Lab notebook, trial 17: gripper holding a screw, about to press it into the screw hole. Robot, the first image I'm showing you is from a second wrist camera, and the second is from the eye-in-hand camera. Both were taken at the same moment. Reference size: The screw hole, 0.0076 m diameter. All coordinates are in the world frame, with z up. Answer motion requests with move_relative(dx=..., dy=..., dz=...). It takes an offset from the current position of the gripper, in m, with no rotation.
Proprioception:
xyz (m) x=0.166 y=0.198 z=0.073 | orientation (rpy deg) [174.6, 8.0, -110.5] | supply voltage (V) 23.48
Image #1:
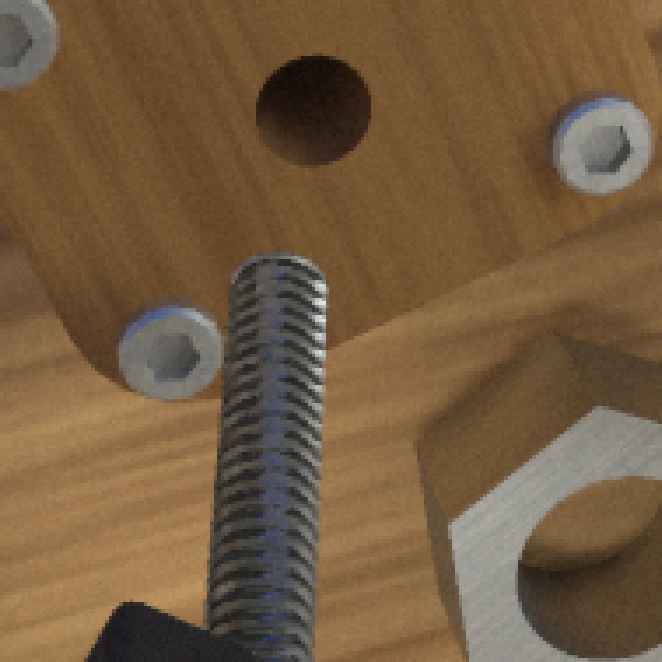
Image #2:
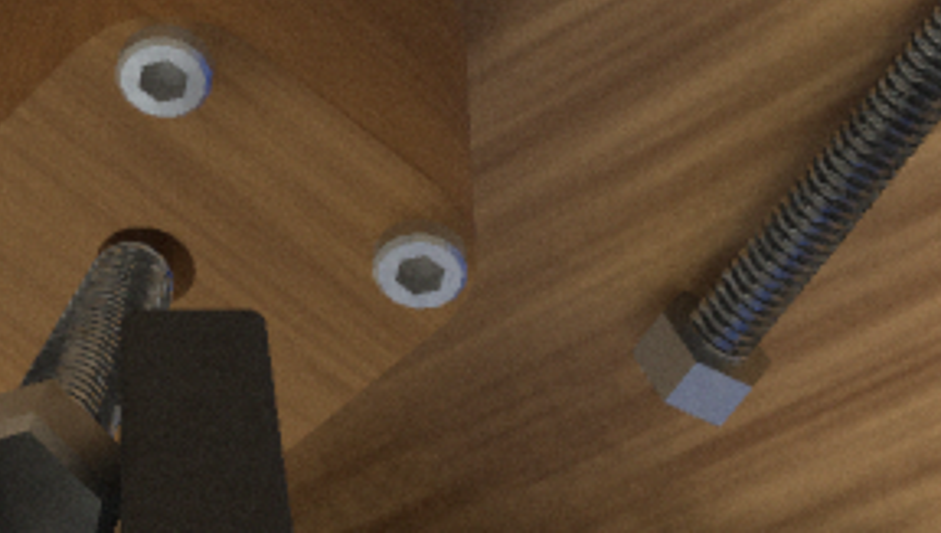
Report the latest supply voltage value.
23.48 V
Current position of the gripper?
x=0.166 y=0.198 z=0.073
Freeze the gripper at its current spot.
move_relative(dx=0.000, dy=0.000, dz=0.000)
